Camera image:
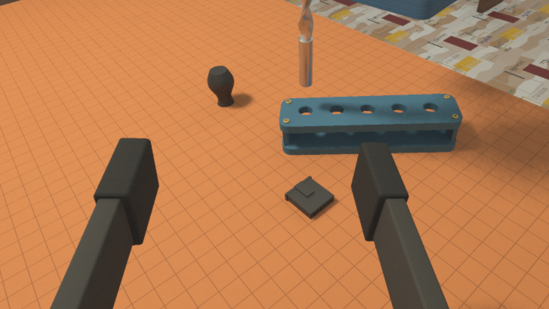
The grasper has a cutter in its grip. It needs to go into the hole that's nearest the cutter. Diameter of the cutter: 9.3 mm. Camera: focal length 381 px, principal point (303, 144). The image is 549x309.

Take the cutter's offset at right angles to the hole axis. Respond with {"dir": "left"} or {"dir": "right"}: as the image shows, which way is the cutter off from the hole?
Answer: {"dir": "right"}
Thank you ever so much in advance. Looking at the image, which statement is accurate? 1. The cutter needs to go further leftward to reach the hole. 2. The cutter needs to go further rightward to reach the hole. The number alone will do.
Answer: 1
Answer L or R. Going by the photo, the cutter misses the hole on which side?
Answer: R
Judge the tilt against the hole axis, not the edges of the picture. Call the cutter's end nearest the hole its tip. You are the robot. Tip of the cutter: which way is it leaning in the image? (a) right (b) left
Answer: b
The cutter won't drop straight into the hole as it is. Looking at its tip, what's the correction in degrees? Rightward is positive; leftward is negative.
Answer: +3°
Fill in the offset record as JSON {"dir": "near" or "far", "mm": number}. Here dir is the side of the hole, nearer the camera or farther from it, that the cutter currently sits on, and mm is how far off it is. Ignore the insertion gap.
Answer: {"dir": "far", "mm": 2.7}
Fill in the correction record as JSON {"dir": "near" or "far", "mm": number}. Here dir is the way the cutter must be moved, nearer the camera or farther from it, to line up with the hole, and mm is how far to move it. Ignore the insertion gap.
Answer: {"dir": "near", "mm": 2.7}
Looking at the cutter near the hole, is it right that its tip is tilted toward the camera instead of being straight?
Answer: No
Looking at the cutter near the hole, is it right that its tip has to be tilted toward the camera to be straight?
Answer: Yes
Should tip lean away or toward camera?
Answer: toward
